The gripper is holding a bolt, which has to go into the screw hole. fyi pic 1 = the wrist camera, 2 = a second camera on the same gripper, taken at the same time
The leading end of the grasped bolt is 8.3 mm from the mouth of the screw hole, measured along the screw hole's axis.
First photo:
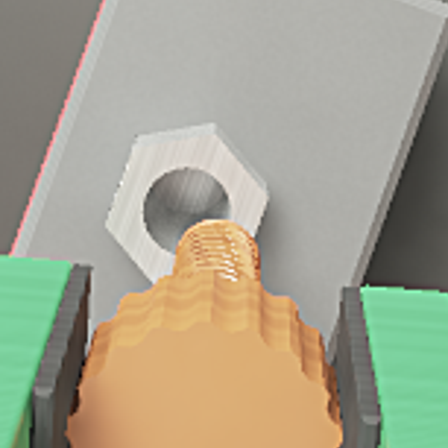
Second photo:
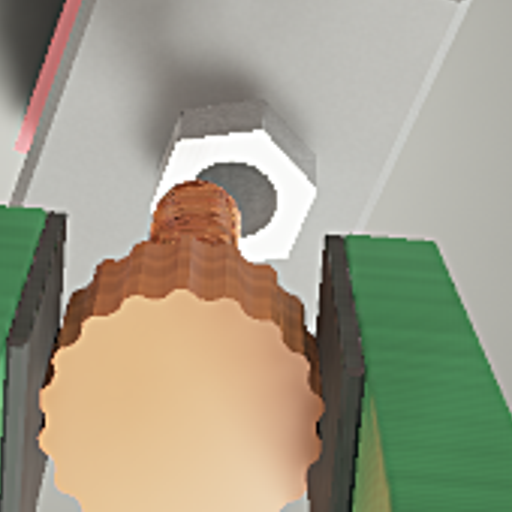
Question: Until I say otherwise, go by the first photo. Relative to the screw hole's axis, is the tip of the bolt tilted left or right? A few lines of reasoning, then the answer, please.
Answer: Tip at (217,257)
30 mm back along its center line: (206,406)
If it were straight, that would be at (219,357)
The difference has a component of 11.6 px left
At about 11.03 px/mm, that's 11.6 / 11.03 = 1.1 mm
Its tail end leans asin(1.1 / 30) = 2° that way, so its tip points right
Final answer: right

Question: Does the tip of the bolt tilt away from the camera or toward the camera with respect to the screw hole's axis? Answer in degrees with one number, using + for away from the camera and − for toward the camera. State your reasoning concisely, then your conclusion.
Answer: If it were straight, the bolt would be seen about 17° from end-on
It's seen about 26° from end-on
Its tail end leans 26 - 17 = 9° away from the camera, so its tip points toward the camera
Final answer: -9

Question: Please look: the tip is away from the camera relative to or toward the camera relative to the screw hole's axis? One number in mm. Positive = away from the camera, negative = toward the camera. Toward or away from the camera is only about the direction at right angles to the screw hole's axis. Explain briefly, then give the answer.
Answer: The first photo: tip at (217,257), screw hole at (186,211)
The second photo: tip at (196,218), screw hole at (232,199)
Let g be the gap along the axis, d the offset away from the first photo's camera, and s the offset to the right in the first photo
s ≈ 3.8 mm
In the first photo it looks 4.8 mm out along the axis: 0.25 g + 0.97 d - 0.05 s = 4.8
In the second photo it looks 2.4 mm out along the axis: 0.57 g - 0.82 d + 0.03 s = 2.4
Solving: g = 8.3 mm, d = 3.0 mm
Final answer: 3.0
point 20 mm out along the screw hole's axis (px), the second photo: (223,313)
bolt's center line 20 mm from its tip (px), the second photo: (188,315)
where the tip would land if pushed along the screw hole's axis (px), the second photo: (201,176)
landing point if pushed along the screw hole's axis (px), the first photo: (217,236)
